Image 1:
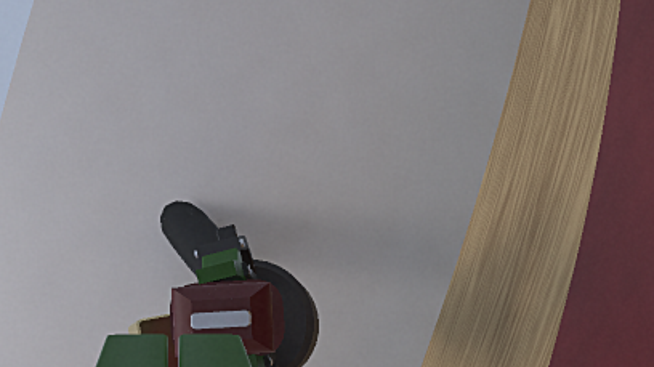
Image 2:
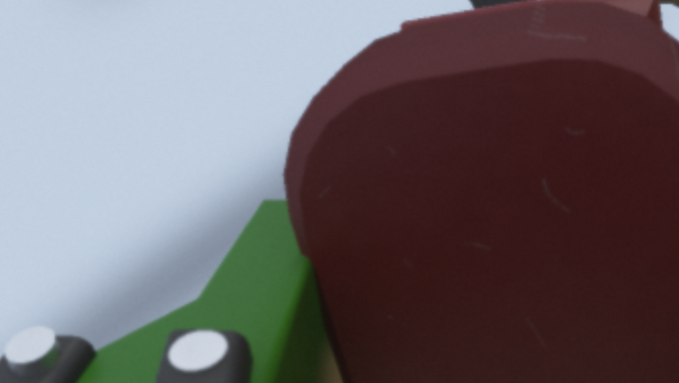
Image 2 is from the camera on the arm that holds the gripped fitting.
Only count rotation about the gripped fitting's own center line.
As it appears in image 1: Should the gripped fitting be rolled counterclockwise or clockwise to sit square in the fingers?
Counterclockwise
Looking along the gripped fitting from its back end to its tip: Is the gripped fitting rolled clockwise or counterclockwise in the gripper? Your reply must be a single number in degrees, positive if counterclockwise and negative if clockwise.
+10
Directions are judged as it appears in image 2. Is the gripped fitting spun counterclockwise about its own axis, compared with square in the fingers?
Yes
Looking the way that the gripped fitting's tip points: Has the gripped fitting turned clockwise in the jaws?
No
